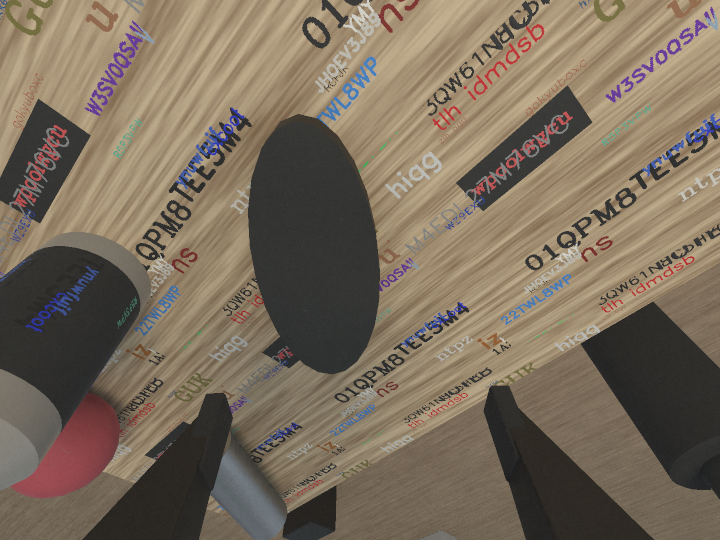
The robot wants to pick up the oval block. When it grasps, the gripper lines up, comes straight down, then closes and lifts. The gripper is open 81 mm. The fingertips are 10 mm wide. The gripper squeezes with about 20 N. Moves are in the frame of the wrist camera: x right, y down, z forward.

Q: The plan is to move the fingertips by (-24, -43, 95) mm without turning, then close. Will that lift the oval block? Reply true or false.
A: true

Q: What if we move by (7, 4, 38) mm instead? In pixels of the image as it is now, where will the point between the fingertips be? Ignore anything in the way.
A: (375, 379)

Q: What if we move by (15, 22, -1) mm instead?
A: (406, 475)

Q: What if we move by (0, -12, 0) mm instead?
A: (358, 362)

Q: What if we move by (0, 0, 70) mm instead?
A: (358, 354)
